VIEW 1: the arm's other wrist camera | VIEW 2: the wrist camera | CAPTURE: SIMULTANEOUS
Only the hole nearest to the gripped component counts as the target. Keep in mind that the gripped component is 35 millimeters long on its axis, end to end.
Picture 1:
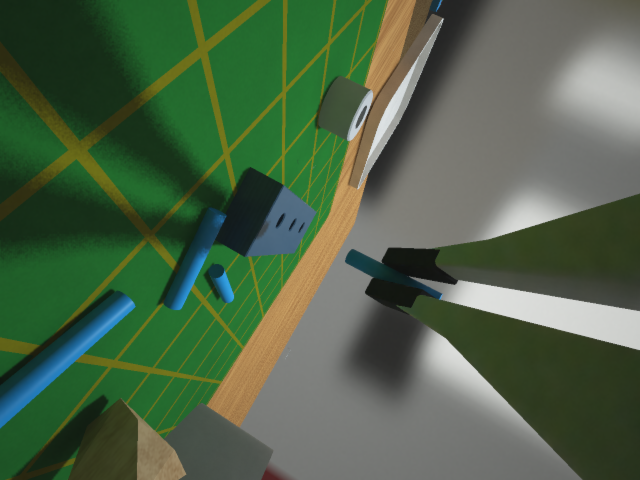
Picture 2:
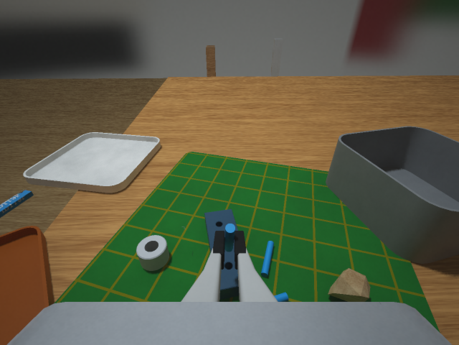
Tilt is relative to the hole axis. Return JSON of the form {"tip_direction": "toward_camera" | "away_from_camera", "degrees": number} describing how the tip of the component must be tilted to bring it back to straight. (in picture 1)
{"tip_direction": "toward_camera", "degrees": 18.5}
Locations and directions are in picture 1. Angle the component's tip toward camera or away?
toward
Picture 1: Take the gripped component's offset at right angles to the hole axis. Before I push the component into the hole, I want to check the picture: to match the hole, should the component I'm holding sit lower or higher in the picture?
lower
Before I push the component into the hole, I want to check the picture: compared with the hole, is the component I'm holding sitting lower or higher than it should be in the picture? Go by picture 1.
higher
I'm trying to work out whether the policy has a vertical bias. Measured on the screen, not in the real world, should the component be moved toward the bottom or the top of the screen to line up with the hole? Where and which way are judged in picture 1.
Bottom
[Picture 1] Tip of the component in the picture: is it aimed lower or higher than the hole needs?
lower
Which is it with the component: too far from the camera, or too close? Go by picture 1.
Too close to the camera, 7 mm.
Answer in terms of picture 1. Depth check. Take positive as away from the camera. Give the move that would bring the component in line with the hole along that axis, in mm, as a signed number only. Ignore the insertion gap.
+7
